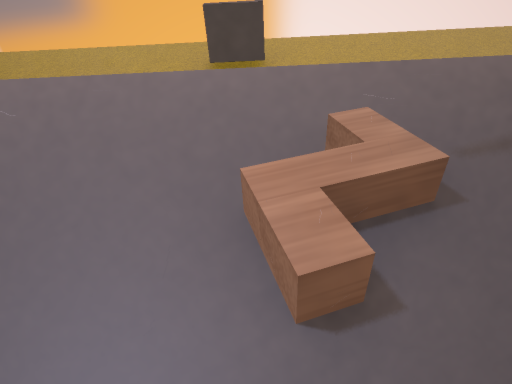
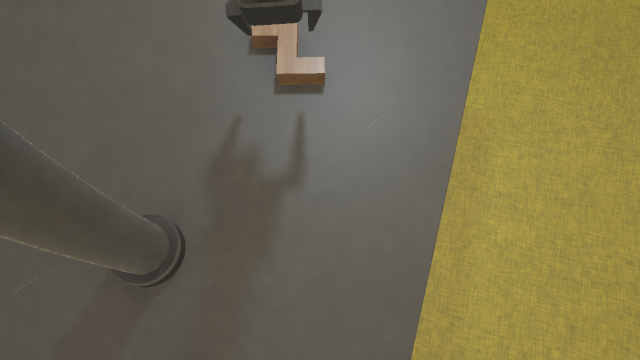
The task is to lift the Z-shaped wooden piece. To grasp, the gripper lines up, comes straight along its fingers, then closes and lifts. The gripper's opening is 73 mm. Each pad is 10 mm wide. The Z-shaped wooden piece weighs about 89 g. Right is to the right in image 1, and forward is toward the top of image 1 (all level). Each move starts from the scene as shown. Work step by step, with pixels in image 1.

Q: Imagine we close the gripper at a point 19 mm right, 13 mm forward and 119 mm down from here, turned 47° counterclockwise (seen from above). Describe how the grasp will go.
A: Open fingertips: [354, 192] and [480, 214]
Their height above the table: -19 mm
Way in: a finger hits the Z-shaped wooden piece at [362, 112].
Answer: A finger hits the Z-shaped wooden piece on the way in.

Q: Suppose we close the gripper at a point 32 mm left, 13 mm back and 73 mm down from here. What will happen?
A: Open fingertips: [314, 135] and [405, 207]
Their height above the table: 27 mm
Way in: clear.
The fingers overlap it by 3 mm from their tips.
Width at the pads: 29 mm
Once gripped, the pads press on it about 5° from head-on.
Weight: about 89 g
Center of mass: [341, 185]
The pads can hold that.
Answer: It's held firmly, and lifts cleanly.

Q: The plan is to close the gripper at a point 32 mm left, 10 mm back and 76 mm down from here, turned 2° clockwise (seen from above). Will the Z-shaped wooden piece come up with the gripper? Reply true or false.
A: Open fingertips: [316, 136] and [399, 209]
Their height above the table: 25 mm
Way in: clear.
The fingers overlap it by 6 mm from their tips.
Width at the pads: 28 mm
Once gripped, the pads press on it head-on.
Weight: about 89 g
Center of mass: [341, 185]
The pads can hold that.
Answer: true
